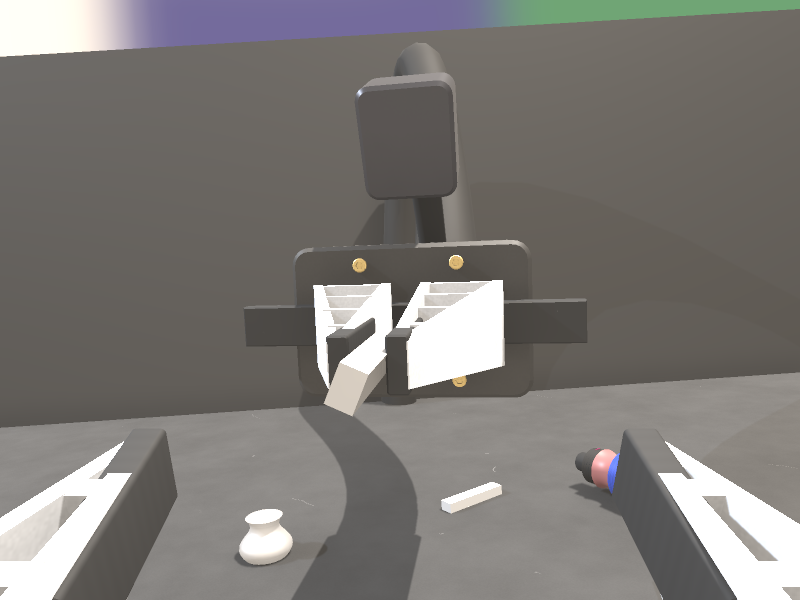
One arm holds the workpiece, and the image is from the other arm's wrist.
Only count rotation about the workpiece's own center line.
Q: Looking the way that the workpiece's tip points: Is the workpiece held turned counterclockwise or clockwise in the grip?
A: Counterclockwise
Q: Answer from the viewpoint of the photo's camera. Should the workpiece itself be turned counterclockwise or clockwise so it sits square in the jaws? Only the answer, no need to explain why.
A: Counterclockwise
